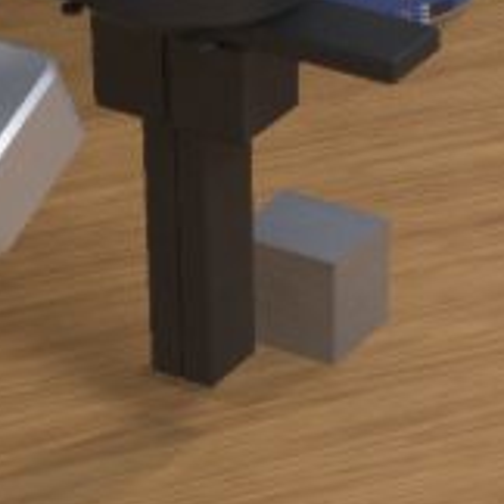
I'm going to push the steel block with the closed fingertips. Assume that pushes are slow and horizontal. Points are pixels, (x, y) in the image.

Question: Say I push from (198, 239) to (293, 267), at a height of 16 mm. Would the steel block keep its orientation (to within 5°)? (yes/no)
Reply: yes
